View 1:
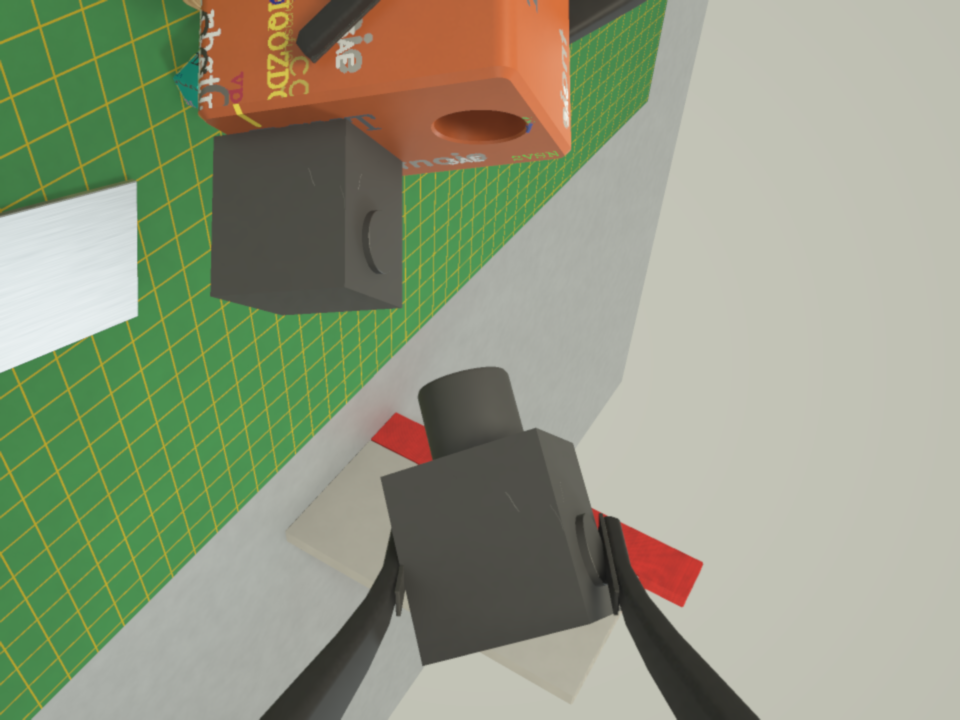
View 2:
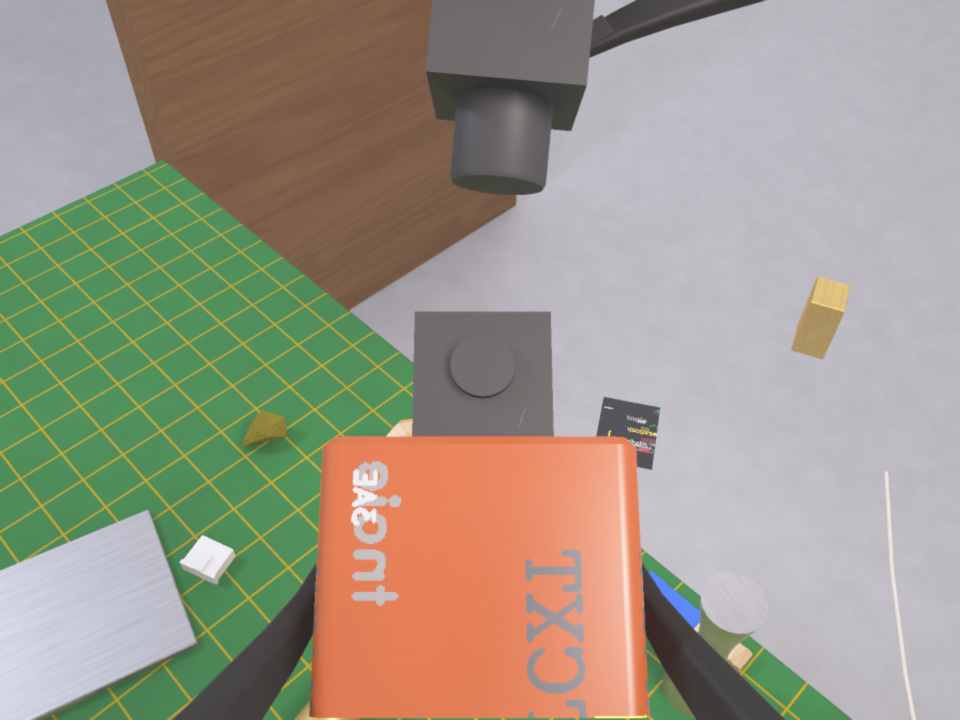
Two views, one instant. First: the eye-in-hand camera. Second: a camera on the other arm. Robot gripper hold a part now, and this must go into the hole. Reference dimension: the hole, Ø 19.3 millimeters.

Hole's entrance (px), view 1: (479, 128)
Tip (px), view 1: (462, 382)
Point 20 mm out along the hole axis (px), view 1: (480, 222)
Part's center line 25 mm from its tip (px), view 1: (493, 503)
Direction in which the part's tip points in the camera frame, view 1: [-0.24, -0.93, 0.27]
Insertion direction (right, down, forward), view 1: [-0.01, -1.00, 0.10]
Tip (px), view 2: (497, 185)
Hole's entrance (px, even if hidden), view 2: (483, 451)
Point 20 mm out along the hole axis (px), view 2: (483, 342)
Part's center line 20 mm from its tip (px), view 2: (506, 83)
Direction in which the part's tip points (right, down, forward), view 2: [-0.09, 1.00, 0.00]
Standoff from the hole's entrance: 53.4 mm
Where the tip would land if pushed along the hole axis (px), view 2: (499, 455)
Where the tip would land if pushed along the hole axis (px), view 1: (460, 125)
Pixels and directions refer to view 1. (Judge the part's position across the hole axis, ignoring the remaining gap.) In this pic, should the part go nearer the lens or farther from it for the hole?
Farther
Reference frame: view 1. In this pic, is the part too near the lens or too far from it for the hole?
Too near
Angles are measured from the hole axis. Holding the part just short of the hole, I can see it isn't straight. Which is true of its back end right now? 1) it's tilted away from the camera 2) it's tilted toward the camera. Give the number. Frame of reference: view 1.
2
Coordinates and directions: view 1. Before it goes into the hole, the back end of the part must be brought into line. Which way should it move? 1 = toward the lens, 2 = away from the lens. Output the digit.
2
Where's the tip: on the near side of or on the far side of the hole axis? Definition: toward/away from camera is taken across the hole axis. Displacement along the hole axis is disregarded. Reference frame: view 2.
Far side
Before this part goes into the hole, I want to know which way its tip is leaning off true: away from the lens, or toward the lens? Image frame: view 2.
Away from the lens
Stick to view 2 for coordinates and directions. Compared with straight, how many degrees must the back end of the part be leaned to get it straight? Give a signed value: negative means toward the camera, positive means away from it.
+16°
